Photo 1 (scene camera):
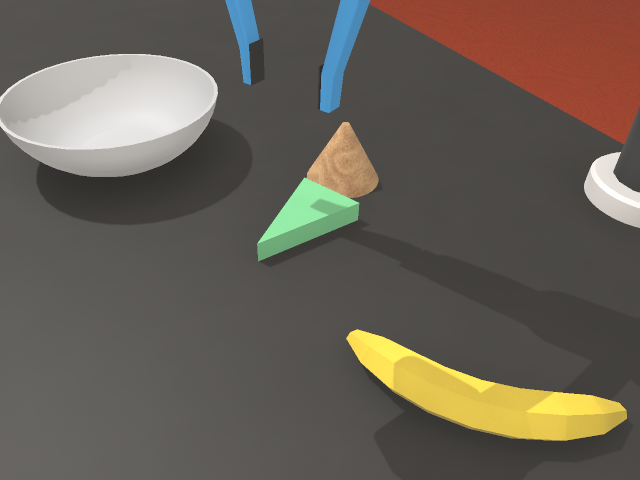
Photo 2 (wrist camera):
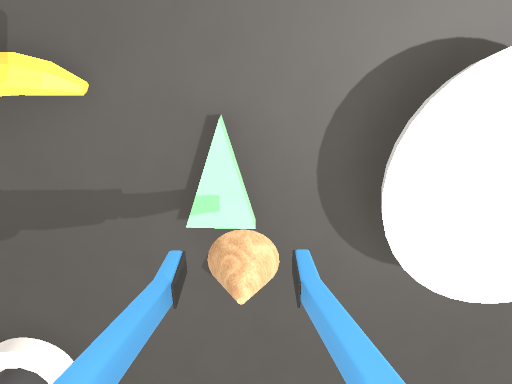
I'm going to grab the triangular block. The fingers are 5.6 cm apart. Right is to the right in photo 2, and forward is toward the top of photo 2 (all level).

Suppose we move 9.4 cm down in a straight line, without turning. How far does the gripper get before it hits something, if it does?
About 8.6 cm
